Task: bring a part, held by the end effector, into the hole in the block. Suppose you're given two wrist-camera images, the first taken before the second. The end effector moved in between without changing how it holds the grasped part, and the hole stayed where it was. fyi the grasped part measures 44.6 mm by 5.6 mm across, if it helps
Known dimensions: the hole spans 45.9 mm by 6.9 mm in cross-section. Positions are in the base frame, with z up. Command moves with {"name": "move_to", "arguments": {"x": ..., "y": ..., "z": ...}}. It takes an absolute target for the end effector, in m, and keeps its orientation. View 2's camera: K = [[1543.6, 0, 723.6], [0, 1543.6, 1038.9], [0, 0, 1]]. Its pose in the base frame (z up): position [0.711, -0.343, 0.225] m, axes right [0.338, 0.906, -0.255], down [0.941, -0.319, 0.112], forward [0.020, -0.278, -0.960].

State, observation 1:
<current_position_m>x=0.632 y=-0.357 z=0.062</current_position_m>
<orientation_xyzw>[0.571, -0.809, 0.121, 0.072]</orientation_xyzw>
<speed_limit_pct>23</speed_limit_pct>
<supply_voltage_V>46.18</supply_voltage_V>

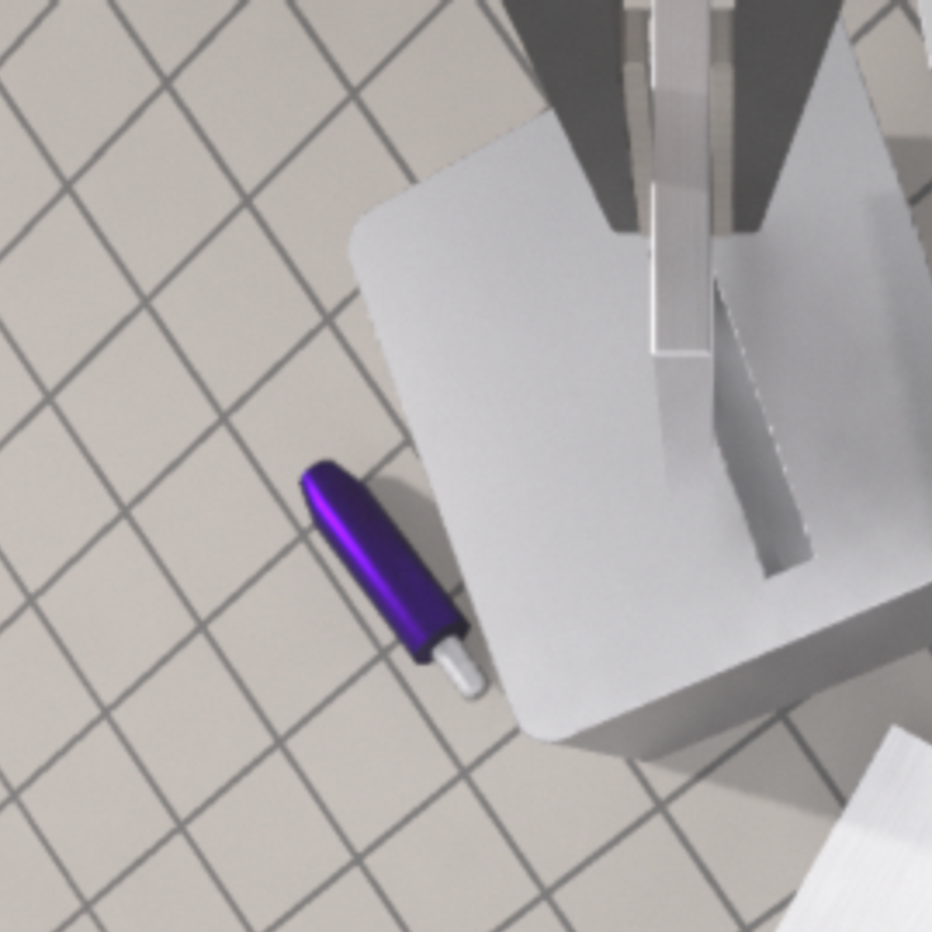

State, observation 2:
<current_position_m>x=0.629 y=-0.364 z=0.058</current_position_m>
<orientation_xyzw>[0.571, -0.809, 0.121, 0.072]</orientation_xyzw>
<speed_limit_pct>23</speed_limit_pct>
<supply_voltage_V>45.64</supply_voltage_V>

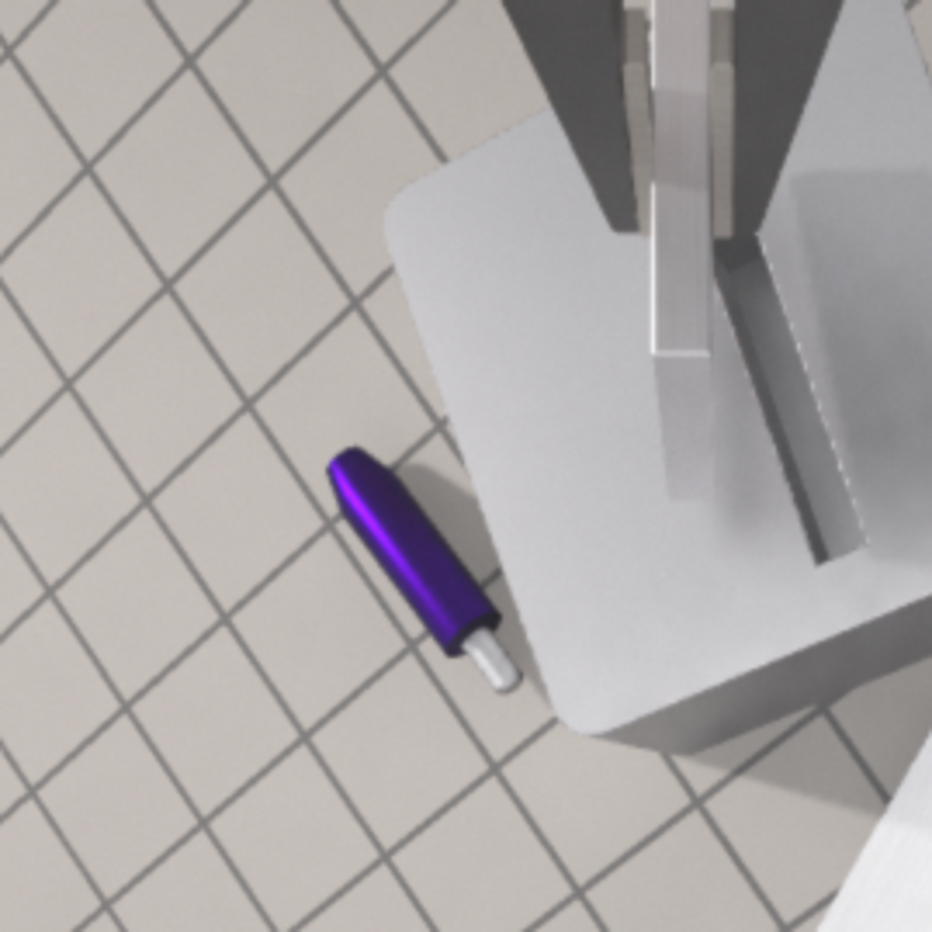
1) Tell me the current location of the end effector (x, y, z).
x=0.629 y=-0.364 z=0.058
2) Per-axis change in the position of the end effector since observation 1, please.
x=-0.003 y=-0.007 z=-0.004
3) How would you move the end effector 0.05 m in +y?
{"name": "move_to", "arguments": {"x": 0.629, "y": -0.314, "z": 0.058}}
